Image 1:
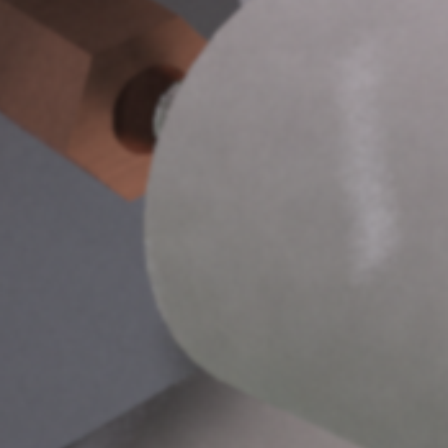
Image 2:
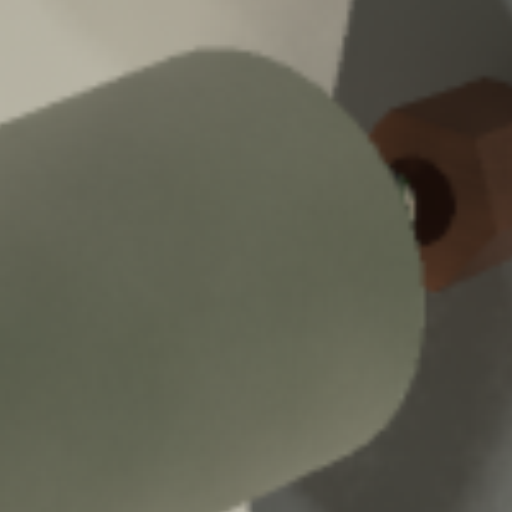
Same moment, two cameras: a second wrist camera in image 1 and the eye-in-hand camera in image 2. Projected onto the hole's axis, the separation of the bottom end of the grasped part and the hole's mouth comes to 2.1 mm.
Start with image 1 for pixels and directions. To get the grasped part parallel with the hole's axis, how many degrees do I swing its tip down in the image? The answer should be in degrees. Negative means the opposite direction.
-6
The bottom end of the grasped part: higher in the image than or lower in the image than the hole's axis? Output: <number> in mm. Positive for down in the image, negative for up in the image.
-0.9
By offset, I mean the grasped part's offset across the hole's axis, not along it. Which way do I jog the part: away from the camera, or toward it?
toward
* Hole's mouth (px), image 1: (154,110)
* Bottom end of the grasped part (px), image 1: (186,116)
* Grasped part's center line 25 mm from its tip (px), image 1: (430,222)
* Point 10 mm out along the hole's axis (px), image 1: (240,165)
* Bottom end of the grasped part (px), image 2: (384,201)
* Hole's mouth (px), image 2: (413,201)
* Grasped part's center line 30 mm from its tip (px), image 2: (103,324)
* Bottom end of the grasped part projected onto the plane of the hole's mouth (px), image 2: (400,195)
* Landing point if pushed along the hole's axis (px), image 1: (168,105)
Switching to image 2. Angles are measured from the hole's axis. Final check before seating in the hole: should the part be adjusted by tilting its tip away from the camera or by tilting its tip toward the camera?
It should be adjusted by tilting its tip 6° away from the camera.
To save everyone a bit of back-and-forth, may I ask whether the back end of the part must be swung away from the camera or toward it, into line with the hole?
Toward
